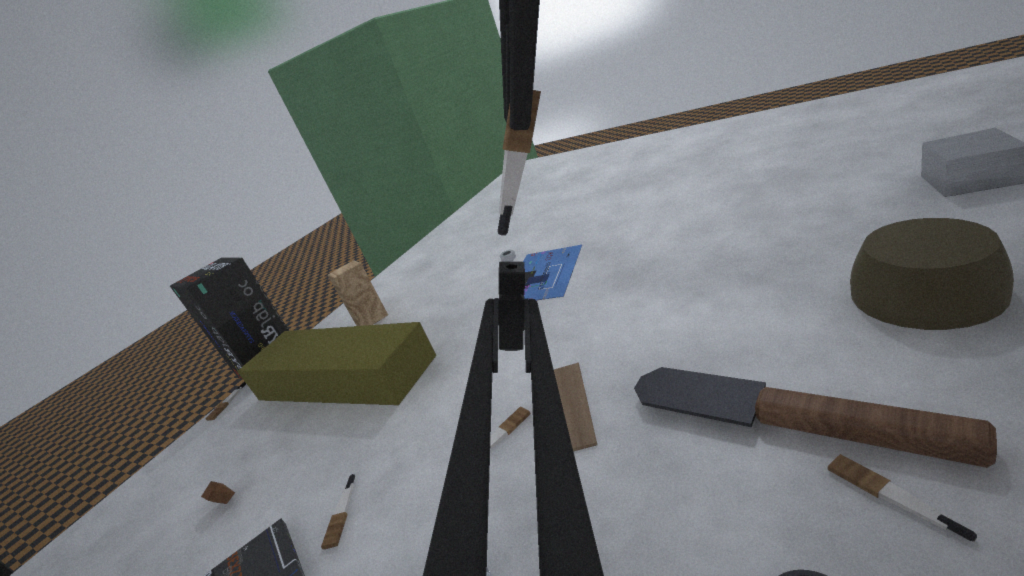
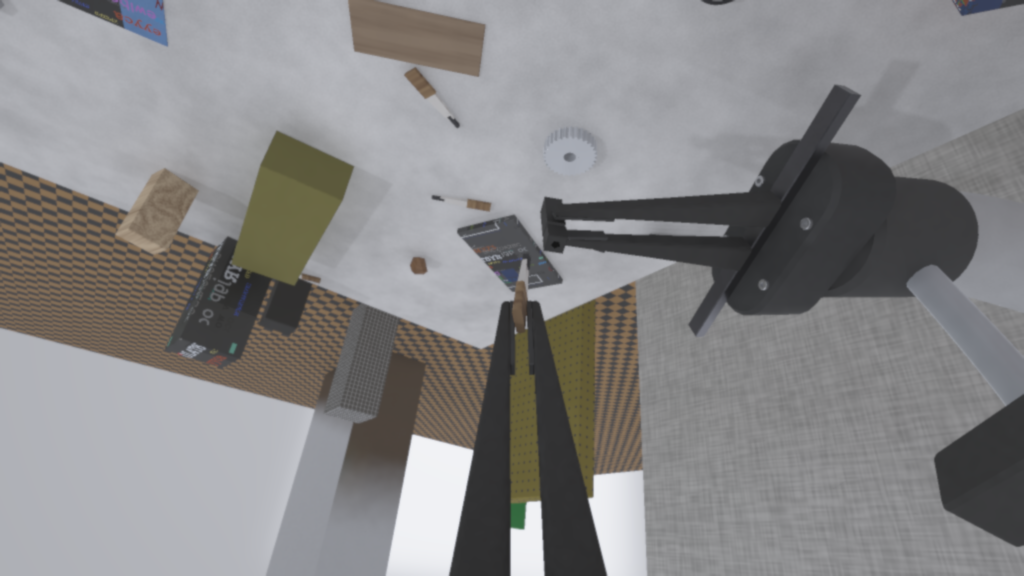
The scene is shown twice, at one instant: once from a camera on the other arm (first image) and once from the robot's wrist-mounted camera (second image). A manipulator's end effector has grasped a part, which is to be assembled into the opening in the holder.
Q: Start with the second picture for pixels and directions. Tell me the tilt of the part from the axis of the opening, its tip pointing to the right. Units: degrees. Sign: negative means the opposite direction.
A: +4
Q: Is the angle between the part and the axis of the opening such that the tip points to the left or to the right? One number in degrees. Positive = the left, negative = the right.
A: -4
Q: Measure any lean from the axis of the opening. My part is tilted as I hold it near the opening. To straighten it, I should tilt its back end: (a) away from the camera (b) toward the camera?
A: a
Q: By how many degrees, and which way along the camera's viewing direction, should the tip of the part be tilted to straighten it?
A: 11° toward the camera
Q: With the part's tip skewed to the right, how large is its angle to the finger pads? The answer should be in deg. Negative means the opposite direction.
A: +5
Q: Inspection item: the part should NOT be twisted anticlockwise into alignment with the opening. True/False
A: True
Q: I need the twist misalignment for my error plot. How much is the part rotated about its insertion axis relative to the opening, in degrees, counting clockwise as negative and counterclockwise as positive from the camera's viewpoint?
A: 22°
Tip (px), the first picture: (502, 234)
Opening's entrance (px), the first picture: (511, 266)
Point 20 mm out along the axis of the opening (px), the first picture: (512, 203)
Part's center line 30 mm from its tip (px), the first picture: (518, 136)
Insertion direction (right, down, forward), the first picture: [-0.01, 0.87, 0.49]
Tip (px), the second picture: (526, 256)
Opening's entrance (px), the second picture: (555, 244)
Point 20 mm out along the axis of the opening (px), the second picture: (559, 278)
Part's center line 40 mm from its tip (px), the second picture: (519, 315)
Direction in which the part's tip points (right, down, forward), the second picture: [0.08, -0.51, 0.86]
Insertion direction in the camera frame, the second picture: [0.00, -0.66, 0.75]
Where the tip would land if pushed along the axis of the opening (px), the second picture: (526, 246)
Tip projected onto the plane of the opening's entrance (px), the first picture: (502, 251)
